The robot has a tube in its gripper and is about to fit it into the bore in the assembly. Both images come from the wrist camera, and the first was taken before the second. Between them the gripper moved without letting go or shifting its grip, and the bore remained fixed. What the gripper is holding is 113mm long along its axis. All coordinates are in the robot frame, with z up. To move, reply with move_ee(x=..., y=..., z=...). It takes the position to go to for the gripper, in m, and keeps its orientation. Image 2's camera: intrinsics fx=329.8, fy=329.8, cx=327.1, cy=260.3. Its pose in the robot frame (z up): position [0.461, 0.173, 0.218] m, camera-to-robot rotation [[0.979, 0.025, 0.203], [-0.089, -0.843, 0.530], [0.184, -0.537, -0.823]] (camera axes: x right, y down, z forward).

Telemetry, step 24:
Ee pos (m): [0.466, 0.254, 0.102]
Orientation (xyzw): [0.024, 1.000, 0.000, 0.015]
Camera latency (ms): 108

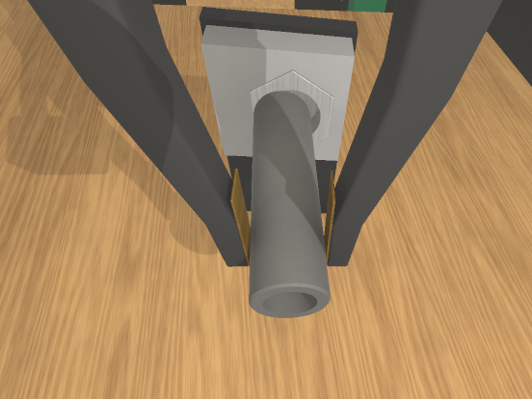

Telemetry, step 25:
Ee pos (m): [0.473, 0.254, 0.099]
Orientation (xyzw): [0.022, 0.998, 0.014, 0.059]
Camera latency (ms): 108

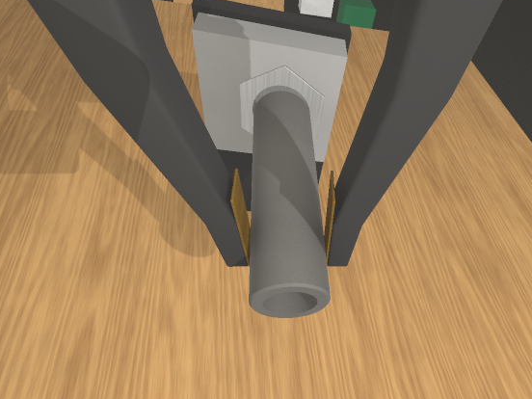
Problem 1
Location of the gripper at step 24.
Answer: [0.466, 0.254, 0.102]
